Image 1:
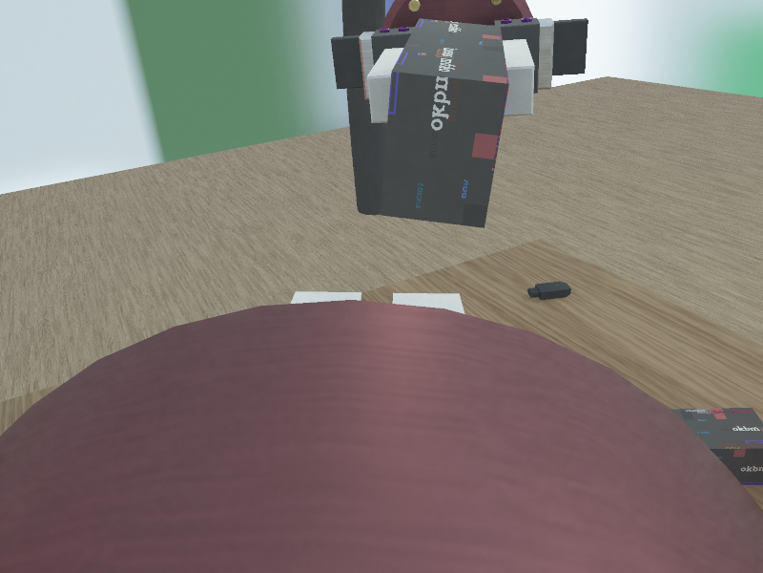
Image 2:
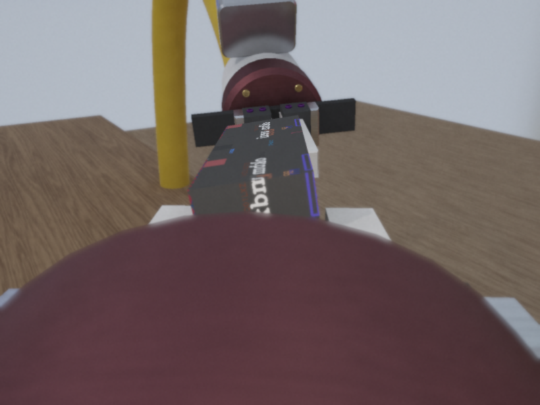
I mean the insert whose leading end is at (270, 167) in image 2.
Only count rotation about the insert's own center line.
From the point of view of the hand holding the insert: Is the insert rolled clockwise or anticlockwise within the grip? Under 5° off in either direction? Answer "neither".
Anticlockwise

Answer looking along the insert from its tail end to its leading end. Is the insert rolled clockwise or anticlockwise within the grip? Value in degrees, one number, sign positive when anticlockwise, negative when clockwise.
9

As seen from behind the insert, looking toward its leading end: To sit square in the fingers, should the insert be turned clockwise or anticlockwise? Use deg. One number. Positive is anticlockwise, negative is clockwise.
-9

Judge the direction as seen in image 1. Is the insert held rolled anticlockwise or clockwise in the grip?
Clockwise
